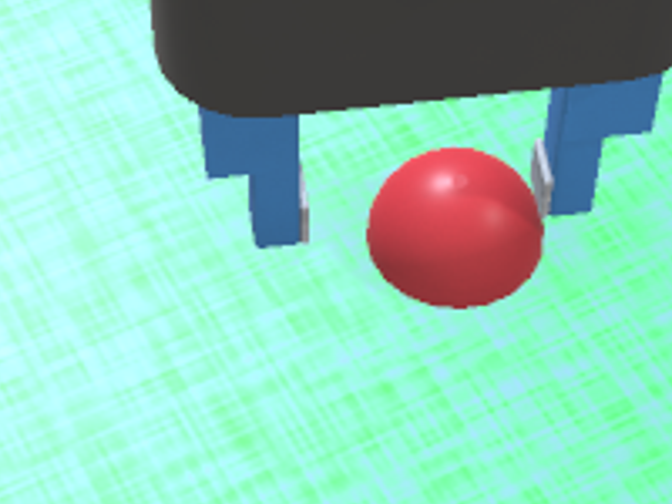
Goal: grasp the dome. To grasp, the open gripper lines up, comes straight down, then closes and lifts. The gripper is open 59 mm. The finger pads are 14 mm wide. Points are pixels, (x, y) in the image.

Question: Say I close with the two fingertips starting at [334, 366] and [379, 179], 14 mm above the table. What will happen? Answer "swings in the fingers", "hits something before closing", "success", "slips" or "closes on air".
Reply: hits something before closing
